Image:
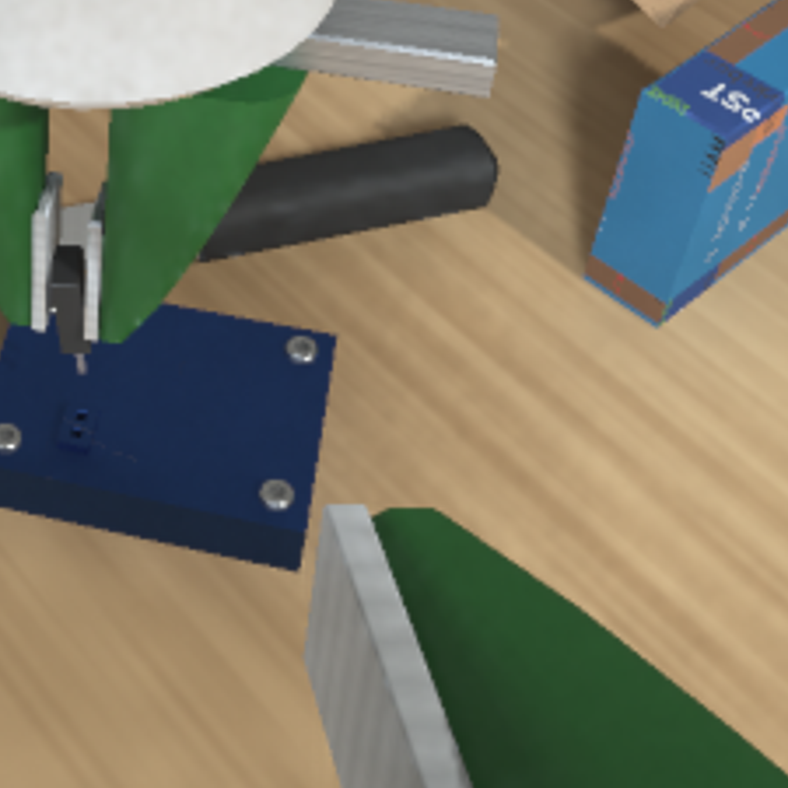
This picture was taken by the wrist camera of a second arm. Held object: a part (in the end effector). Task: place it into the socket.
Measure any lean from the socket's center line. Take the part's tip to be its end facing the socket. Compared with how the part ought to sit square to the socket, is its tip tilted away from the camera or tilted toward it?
Away from the camera

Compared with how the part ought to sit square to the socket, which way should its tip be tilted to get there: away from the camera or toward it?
Toward it

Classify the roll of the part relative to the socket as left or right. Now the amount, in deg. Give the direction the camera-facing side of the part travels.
Can't tell exactly from this view: somewhere between 4° left and 34° right. A closer look or another angle would help.

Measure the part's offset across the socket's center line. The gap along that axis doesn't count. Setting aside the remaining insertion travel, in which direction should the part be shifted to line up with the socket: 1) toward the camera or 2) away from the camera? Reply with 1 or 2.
1

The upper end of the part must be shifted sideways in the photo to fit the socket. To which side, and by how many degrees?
Right, 7°

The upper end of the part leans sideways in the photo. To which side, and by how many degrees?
Left, 7°

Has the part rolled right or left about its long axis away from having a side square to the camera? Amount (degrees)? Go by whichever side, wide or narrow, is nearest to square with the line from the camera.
Hard to tell from this view: probably between 19° left and 19° right. I'd look again from closer, or from another side.

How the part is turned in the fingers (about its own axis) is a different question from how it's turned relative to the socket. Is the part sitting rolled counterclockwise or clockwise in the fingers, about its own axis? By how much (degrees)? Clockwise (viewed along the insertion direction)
Unclear from this view: somewhere between 23° clockwise and 14° counterclockwise. I'd look again from closer, or from another side.

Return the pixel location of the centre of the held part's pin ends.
(82, 360)

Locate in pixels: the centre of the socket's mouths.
(78, 423)

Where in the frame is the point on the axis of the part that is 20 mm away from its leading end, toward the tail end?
(69, 282)

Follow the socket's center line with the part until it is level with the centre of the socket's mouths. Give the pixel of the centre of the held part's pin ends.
(81, 408)

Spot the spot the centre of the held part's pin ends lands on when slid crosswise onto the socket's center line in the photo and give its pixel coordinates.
(80, 376)
